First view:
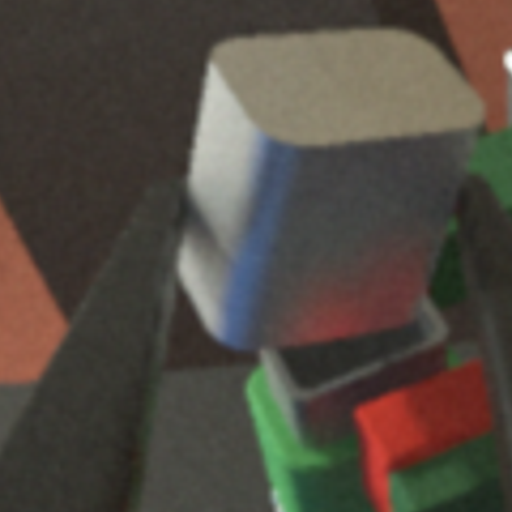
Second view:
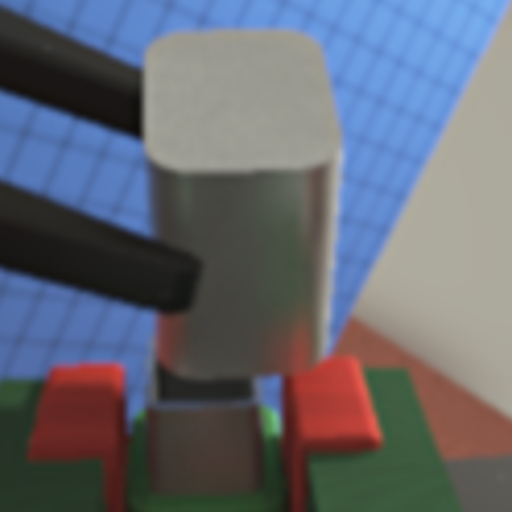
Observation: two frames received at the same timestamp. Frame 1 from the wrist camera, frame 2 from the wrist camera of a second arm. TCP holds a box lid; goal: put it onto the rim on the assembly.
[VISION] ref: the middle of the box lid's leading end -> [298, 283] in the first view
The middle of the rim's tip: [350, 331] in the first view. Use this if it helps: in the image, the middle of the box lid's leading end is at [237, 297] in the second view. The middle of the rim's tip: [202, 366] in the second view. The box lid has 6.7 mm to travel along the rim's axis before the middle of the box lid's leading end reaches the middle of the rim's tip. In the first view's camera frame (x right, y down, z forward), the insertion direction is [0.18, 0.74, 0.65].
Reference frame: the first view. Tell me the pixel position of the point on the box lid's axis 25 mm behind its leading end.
[344, 101]
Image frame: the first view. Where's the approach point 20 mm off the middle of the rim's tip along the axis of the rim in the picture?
[332, 213]
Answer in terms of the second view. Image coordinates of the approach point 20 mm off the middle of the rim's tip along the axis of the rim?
[198, 198]
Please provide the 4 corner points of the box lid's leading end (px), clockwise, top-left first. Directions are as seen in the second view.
[155, 229], [306, 224], [332, 376], [156, 382]
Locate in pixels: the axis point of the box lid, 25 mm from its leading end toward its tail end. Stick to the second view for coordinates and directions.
[238, 114]
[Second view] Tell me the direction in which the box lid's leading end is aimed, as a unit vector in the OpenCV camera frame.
[0.01, 0.76, 0.64]
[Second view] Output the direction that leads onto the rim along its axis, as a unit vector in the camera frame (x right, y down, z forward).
[0.02, 0.94, 0.35]
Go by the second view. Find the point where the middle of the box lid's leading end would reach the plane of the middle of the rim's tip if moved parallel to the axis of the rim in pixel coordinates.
[238, 350]
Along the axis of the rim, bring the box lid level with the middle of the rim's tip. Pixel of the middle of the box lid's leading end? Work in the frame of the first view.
[305, 319]
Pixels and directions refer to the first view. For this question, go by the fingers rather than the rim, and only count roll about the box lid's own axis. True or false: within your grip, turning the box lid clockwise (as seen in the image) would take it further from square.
False
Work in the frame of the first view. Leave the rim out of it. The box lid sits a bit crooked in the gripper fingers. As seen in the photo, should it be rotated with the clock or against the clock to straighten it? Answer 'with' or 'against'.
with
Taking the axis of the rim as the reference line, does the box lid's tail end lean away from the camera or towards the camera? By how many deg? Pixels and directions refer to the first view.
away, 6 degrees
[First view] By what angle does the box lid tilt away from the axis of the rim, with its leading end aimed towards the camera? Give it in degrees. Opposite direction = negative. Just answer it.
+6
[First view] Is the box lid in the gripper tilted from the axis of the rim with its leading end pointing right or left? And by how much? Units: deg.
left, 19 degrees
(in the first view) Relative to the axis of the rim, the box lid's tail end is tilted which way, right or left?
right
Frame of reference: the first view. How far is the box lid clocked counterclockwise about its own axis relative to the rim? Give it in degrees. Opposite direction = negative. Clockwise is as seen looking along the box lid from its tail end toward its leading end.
+1
